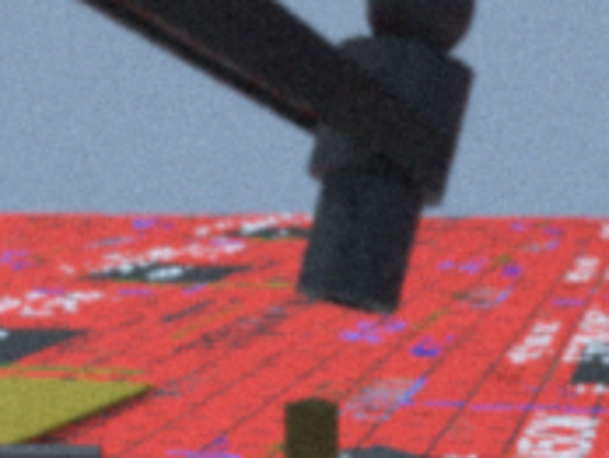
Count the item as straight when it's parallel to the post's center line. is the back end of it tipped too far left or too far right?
right
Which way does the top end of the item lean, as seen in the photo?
Right
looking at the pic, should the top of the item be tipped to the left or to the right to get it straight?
left
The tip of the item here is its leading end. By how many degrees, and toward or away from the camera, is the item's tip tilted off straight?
15 degrees, toward the camera.
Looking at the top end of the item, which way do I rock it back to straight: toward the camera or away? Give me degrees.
Toward the camera, 15°
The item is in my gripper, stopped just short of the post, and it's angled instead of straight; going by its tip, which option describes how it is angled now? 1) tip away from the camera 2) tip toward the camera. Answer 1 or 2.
2
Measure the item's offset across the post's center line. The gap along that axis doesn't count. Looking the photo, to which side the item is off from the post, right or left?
Right
